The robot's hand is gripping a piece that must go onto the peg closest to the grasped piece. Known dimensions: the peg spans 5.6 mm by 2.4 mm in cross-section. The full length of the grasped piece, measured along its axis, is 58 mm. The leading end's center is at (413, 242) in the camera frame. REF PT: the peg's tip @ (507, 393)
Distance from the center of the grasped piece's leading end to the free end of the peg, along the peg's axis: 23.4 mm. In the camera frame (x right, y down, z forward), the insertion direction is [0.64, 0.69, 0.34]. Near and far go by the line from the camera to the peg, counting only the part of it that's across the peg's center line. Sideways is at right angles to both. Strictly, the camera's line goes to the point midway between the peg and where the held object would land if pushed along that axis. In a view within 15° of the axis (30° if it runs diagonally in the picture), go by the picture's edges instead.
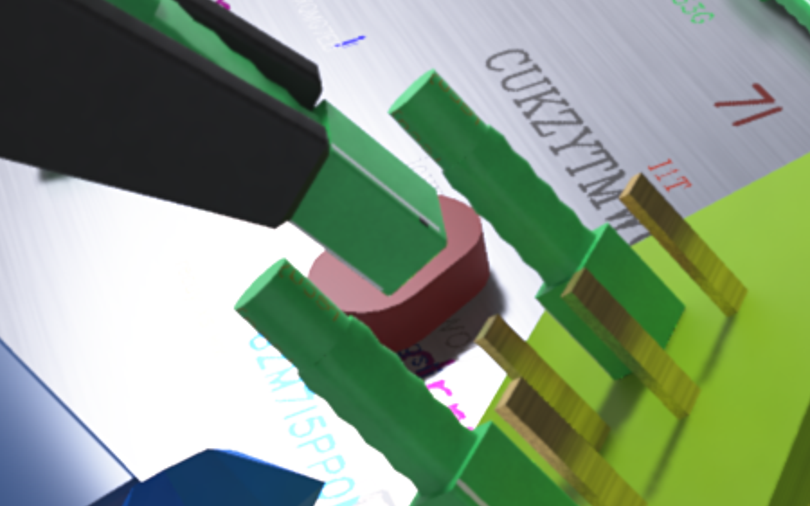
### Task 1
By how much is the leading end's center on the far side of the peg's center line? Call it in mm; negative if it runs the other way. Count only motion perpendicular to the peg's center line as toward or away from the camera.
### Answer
1.8

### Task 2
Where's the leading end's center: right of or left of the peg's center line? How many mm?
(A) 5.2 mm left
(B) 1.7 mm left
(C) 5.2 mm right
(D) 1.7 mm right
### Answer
C

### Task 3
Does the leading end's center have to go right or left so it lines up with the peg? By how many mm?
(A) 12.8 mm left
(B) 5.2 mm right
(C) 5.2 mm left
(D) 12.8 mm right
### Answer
C

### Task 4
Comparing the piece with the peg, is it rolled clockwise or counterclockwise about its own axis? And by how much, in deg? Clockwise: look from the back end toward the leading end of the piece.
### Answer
counterclockwise, 29°

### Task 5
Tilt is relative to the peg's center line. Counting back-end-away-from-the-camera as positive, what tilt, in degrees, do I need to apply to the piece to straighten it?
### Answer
14 degrees

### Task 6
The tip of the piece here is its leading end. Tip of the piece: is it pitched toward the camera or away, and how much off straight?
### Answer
Away, 14°

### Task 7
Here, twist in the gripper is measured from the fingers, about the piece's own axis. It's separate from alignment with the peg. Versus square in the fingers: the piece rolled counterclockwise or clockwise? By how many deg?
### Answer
0°

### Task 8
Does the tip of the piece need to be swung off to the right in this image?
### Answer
No.

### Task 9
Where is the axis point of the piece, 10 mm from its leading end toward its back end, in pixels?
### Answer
(357, 199)

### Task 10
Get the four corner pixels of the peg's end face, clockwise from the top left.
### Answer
(510, 381), (521, 376), (505, 404), (494, 409)

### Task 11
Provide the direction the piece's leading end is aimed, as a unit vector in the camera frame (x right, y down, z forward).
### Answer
[0.63, 0.53, 0.57]

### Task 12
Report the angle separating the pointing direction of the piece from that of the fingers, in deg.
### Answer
16°

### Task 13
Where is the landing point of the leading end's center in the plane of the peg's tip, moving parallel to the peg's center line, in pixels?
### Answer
(532, 362)

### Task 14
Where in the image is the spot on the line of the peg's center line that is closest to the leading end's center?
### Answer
(386, 272)

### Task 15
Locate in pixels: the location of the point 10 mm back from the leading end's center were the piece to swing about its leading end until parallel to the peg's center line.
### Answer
(359, 188)
